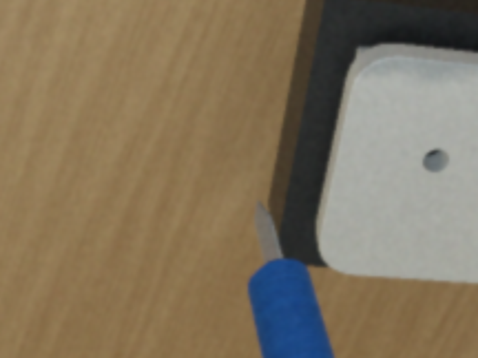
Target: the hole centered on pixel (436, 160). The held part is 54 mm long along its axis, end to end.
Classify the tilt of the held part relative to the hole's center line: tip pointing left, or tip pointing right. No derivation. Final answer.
left

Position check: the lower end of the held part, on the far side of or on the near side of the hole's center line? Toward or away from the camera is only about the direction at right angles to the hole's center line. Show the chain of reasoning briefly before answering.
Tip at (257, 200), hole at (436, 160)
Gap along the axis ≈ 26.6 mm
Pushed straight in, it lands at (252, 114)
Its miss has a component of 91.3 px to the near side
Scale that way ≈ 4.44 px/mm
Offset = 91.3 / 4.44 = 20.6 mm
So: near side

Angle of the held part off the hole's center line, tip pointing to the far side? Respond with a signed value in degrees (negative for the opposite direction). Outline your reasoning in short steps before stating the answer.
If it were straight, the held part would be seen about 36° from end-on
It's seen about 46° from end-on
Its tail end leans 46 - 36 = 10° to the far side, so its tip points to the near side
So: -10

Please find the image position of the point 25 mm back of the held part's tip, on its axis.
(292, 334)

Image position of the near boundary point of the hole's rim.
(433, 149)

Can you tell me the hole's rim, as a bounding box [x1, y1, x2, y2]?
[422, 149, 449, 172]

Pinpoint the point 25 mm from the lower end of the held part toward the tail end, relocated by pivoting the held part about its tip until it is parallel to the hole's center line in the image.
(265, 316)
